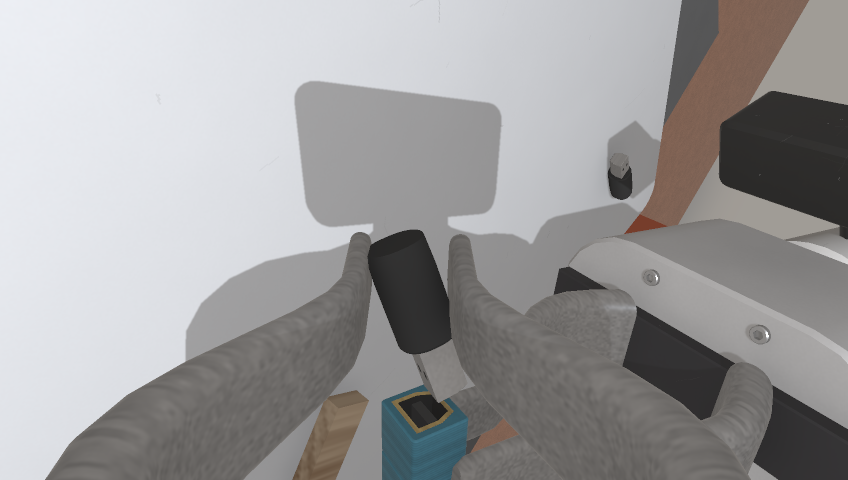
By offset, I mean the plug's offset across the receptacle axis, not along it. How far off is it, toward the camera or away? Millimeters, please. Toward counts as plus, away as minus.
-2.9 mm
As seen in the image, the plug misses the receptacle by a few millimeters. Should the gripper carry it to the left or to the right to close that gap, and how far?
To the left, 4.4 mm
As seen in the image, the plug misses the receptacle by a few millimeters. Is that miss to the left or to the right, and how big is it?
To the right, 4.4 mm
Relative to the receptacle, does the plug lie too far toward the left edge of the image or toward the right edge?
It lies too far toward the right edge.
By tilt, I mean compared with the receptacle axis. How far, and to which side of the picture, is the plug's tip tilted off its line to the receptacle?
20.4° to the right
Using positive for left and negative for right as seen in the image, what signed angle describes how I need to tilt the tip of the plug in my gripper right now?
20.4°
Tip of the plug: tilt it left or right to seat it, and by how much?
Left by 20.4°
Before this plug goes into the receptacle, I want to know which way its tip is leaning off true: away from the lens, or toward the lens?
Toward the lens
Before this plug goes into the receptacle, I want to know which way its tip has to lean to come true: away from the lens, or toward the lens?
Away from the lens
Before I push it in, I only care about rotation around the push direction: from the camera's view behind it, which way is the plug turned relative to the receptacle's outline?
Clockwise
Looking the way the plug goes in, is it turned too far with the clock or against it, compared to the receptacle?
With it
